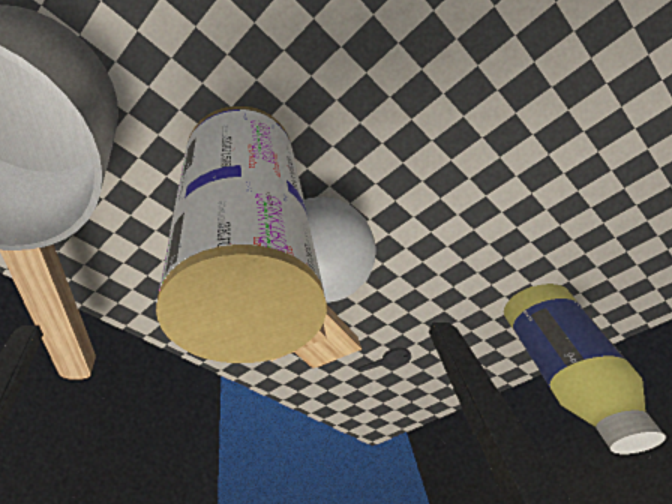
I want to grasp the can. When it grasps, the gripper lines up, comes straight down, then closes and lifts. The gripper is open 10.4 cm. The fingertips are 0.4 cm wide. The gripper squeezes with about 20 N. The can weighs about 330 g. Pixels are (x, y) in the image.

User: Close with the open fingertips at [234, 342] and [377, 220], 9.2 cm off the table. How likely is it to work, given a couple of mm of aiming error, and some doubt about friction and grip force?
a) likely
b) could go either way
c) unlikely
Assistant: c
